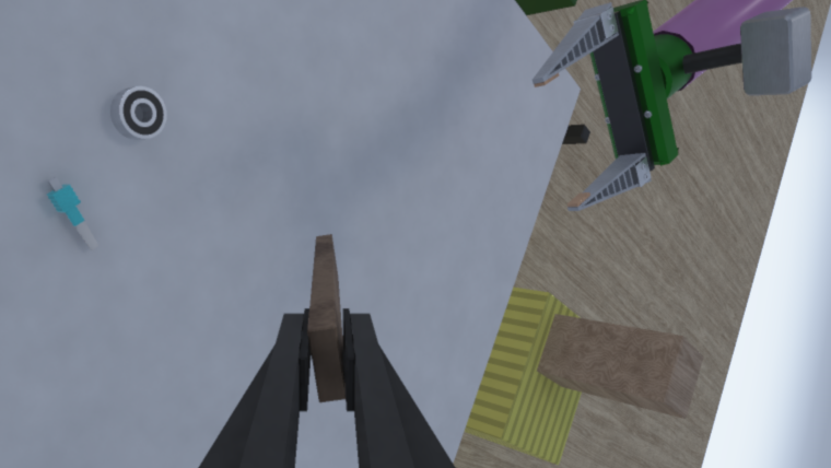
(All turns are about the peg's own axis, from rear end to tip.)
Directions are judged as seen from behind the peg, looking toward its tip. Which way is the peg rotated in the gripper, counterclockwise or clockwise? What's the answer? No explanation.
Counterclockwise
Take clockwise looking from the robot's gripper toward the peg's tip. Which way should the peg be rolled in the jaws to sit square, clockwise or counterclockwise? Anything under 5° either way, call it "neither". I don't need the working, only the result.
Clockwise
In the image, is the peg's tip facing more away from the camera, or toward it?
Away
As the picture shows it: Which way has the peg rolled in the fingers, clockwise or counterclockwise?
Counterclockwise
